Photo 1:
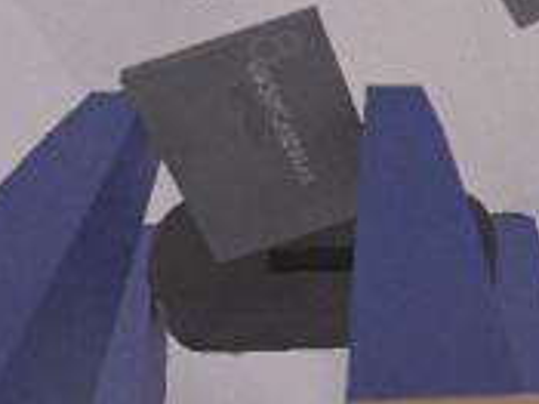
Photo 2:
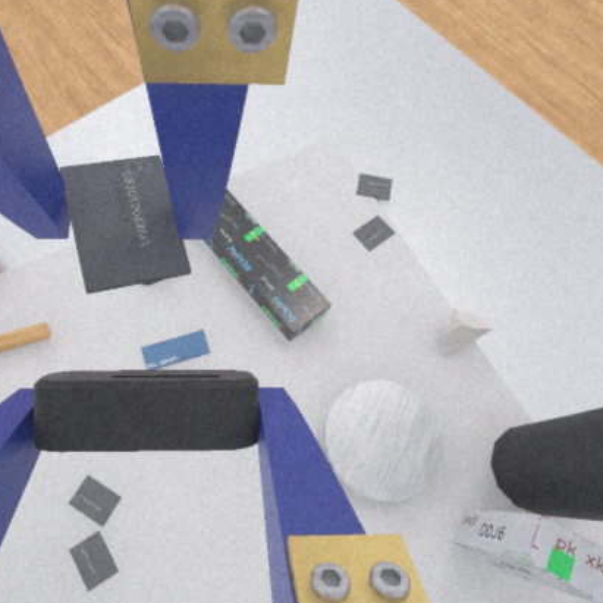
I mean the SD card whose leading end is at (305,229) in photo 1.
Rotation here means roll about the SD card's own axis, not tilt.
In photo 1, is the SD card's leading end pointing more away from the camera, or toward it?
Away
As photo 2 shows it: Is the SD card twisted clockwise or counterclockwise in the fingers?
Clockwise
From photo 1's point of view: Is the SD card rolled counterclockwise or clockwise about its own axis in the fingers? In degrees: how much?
9.1 degrees counterclockwise
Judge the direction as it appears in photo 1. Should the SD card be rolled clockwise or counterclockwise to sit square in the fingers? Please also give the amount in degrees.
9.1 degrees clockwise
